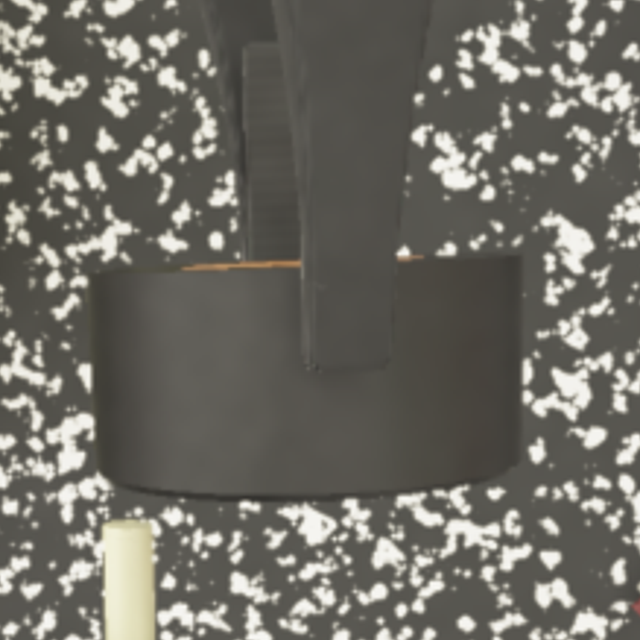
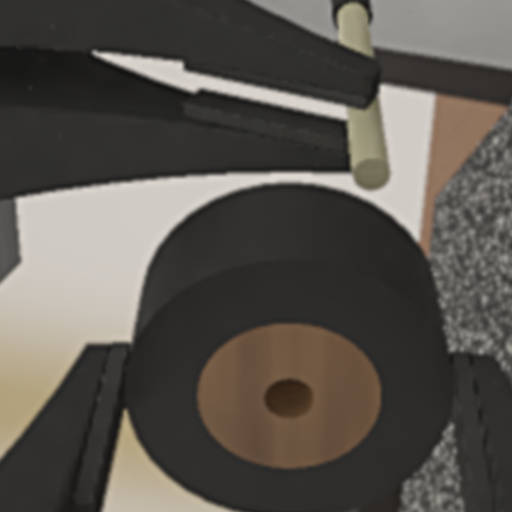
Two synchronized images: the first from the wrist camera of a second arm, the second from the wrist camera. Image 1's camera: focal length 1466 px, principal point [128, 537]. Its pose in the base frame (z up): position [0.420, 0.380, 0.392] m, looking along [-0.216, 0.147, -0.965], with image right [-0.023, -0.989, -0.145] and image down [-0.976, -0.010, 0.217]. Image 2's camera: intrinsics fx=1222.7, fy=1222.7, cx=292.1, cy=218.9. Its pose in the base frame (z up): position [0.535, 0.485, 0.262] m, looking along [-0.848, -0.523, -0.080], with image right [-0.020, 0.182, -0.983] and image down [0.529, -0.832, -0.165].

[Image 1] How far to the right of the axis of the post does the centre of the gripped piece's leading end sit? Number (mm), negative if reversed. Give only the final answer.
18.5
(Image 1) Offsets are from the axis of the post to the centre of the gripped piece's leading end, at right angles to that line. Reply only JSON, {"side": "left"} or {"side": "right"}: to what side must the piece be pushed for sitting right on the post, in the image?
{"side": "left"}
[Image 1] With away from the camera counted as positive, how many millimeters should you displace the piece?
9.9 mm
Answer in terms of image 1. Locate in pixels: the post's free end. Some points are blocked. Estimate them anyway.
[128, 524]
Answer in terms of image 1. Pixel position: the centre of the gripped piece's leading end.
[305, 466]
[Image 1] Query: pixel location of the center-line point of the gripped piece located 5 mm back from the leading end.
[304, 416]
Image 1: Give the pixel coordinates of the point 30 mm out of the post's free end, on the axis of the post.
[123, 241]
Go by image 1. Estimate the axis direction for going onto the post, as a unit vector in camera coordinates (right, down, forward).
[0.02, 0.98, 0.19]
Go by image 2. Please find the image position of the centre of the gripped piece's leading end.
[289, 308]
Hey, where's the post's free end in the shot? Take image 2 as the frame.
[371, 174]
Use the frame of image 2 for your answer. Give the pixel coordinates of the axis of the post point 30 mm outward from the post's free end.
[387, 301]
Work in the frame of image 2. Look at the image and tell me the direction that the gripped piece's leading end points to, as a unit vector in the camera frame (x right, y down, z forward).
[0.00, -0.51, 0.86]
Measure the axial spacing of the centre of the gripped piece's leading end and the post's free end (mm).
7.6
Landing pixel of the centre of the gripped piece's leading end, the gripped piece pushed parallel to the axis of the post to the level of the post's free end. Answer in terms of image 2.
[289, 278]
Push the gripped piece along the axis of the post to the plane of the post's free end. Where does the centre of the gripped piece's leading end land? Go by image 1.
[305, 541]
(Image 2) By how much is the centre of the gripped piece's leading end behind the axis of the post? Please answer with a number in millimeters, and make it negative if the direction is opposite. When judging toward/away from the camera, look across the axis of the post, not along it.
16.7
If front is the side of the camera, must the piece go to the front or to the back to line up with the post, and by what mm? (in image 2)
To the front, 16.7 mm.
